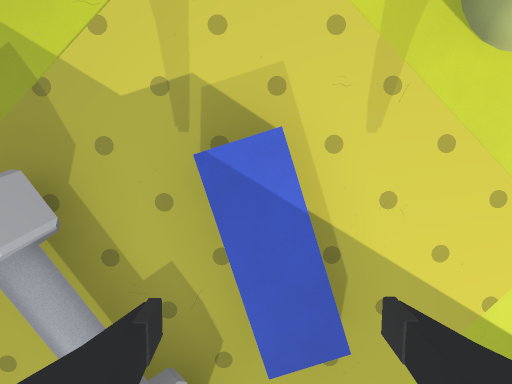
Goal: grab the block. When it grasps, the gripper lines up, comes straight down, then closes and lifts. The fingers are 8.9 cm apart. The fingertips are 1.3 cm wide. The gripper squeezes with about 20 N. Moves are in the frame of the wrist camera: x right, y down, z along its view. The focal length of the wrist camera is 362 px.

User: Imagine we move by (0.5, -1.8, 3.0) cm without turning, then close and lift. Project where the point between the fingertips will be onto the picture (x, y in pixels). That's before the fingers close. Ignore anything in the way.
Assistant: (279, 257)

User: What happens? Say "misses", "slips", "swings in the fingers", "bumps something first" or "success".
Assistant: misses

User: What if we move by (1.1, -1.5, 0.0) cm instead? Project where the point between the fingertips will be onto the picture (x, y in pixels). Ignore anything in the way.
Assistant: (300, 278)

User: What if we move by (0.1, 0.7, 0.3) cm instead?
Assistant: (275, 330)
